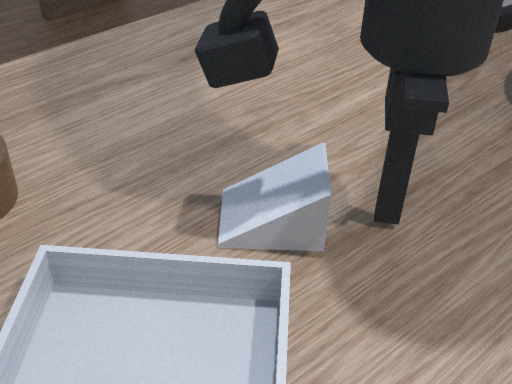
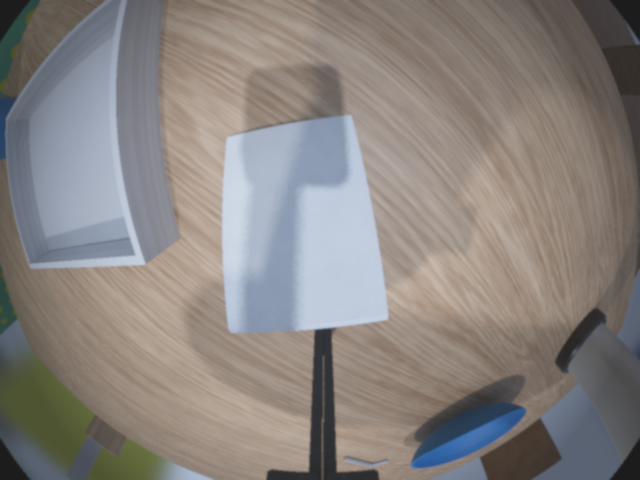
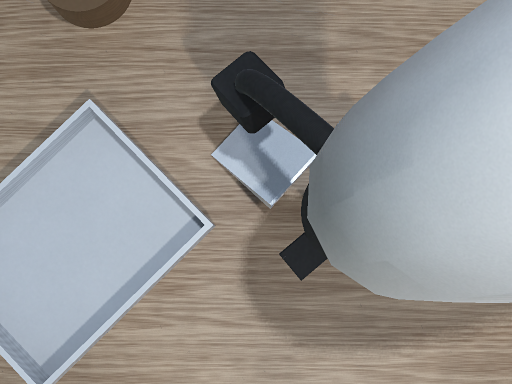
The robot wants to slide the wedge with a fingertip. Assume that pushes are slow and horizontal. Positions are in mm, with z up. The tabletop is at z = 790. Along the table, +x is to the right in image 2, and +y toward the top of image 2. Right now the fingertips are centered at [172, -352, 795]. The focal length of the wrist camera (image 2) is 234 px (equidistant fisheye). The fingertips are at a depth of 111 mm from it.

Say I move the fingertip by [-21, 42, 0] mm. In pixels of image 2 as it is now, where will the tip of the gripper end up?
[274, 260]

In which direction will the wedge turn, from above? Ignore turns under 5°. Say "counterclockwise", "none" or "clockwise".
clockwise
